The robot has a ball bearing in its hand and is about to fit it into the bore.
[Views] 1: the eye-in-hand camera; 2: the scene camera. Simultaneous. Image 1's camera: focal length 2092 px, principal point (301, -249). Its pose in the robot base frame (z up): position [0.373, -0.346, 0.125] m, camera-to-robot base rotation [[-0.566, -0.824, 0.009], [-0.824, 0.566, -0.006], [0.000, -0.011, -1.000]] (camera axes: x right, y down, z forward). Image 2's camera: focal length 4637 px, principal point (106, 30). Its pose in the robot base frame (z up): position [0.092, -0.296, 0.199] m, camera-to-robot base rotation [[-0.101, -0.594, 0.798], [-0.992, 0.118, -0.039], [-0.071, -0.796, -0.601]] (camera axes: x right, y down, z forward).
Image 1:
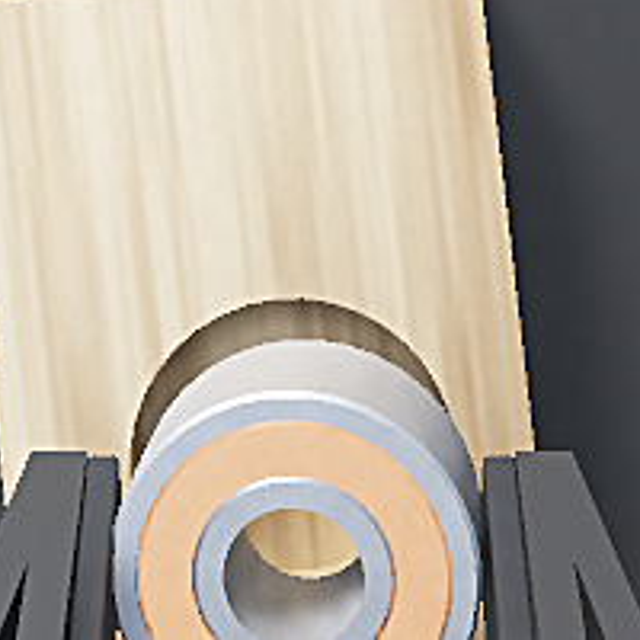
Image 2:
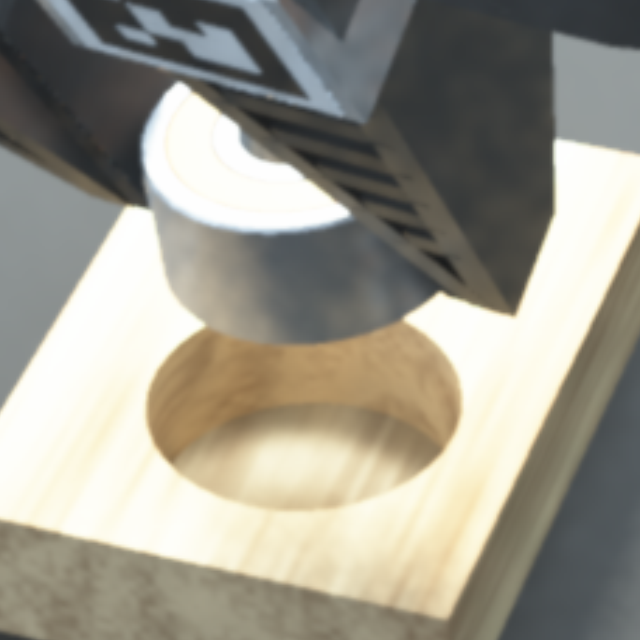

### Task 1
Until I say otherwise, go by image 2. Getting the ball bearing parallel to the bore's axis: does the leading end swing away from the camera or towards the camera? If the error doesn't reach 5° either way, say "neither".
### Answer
neither
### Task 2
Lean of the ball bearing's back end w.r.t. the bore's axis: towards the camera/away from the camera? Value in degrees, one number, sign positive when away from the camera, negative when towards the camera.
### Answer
1
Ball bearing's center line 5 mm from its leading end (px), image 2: (306, 186)
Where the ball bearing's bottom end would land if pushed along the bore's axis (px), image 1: (307, 441)
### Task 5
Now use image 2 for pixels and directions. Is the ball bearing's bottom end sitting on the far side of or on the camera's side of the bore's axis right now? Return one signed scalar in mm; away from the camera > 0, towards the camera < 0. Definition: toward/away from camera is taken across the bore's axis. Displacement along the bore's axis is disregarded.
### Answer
0.8
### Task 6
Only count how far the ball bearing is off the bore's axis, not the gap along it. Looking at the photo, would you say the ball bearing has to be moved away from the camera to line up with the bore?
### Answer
No
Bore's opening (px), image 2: (303, 402)
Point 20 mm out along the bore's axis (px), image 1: (291, 573)
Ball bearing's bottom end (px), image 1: (308, 512)
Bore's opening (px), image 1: (293, 462)
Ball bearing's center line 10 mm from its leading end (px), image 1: (293, 578)
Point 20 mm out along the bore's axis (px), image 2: (290, 182)
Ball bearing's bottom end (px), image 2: (316, 243)
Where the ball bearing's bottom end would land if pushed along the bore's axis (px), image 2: (325, 393)
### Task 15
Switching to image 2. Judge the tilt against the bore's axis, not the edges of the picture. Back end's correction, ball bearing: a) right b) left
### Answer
a
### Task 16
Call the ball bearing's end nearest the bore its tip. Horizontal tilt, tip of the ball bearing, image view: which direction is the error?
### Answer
Right
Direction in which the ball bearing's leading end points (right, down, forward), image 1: [0.09, -0.02, 1.00]
